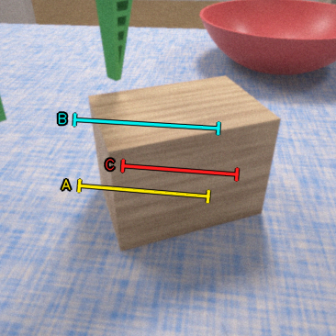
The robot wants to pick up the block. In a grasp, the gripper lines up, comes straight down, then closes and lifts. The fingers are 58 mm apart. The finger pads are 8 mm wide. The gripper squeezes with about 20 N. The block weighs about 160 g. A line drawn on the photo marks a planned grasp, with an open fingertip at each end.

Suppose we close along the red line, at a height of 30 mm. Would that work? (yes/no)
no
